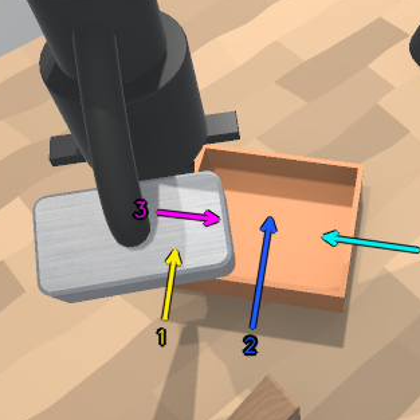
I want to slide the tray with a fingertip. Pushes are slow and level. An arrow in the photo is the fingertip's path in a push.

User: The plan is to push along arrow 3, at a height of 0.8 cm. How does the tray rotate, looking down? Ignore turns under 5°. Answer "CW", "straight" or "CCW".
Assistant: straight
